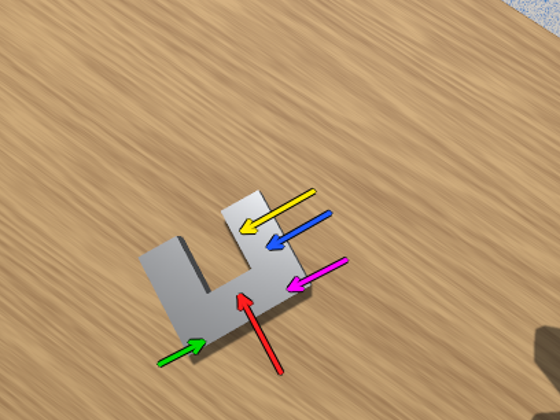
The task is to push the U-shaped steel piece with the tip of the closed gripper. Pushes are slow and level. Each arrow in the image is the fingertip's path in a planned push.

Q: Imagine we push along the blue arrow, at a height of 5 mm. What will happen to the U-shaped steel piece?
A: It slides along with almost no turn.
